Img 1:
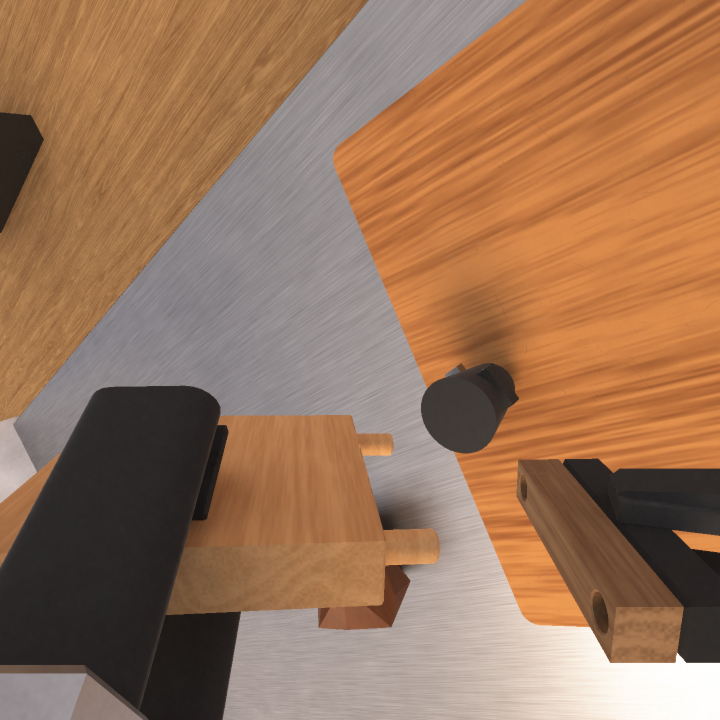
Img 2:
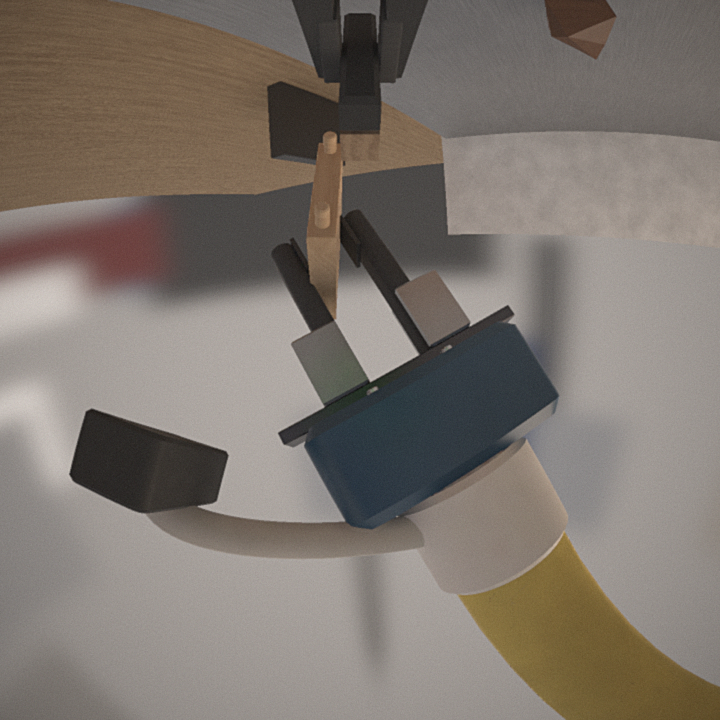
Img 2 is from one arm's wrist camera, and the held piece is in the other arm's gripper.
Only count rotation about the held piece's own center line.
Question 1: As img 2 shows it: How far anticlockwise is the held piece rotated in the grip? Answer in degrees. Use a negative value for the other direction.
-30
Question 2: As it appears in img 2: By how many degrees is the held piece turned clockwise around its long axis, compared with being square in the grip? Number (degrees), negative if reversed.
30
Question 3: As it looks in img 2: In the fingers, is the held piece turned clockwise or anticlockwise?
Clockwise
